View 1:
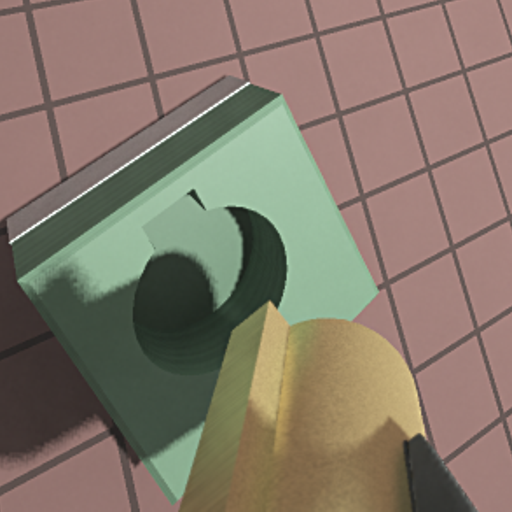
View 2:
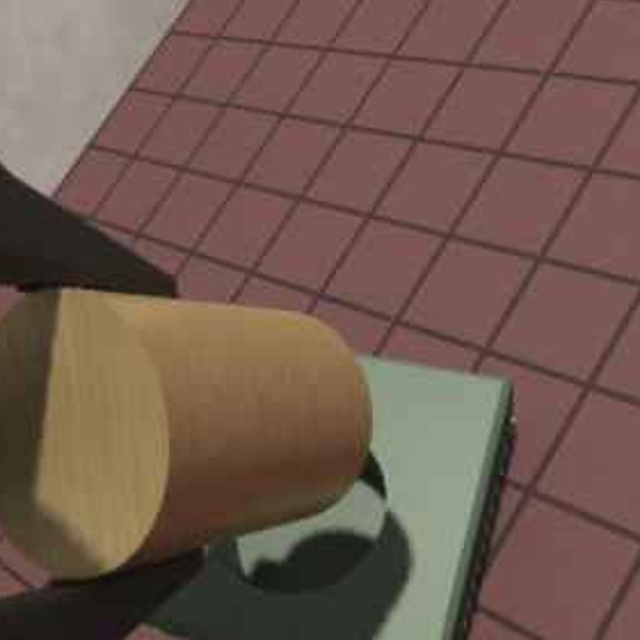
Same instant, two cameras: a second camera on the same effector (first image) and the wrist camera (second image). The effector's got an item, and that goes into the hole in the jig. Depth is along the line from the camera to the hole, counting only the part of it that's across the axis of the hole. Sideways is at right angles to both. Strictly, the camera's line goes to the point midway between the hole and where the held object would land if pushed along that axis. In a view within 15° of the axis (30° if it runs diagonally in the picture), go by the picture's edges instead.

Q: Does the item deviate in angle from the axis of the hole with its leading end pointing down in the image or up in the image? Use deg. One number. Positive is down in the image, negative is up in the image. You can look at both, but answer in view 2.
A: -24
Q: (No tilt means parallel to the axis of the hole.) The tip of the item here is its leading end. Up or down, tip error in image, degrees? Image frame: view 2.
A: Up 24°
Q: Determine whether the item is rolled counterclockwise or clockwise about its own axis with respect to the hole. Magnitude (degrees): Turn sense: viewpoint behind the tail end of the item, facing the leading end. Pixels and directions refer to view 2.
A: counterclockwise, 11°
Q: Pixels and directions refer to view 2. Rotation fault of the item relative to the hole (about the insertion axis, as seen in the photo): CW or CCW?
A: CCW
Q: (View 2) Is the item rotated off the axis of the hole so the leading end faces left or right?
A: right
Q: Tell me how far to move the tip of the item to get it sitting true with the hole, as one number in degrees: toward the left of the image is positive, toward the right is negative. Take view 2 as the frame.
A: 21°
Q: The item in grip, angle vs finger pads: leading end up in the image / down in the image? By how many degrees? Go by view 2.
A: 0°
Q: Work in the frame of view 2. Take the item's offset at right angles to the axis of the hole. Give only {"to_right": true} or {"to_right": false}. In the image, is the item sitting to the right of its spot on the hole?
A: {"to_right": true}
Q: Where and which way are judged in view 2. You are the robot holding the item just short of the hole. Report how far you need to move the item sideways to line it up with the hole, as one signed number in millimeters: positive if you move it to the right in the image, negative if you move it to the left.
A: -9.1 mm
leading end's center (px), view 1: [327, 409]
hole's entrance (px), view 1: [215, 288]
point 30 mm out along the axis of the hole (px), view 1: [264, 348]
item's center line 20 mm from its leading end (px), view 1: [325, 499]
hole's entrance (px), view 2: [294, 502]
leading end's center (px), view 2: [281, 417]
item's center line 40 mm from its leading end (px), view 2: [114, 431]
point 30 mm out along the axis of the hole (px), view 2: [258, 454]
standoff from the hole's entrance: 45.7 mm
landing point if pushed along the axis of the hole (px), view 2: [333, 498]
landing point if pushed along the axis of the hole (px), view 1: [238, 305]
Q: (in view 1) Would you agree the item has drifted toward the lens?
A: No
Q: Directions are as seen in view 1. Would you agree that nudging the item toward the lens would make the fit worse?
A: No
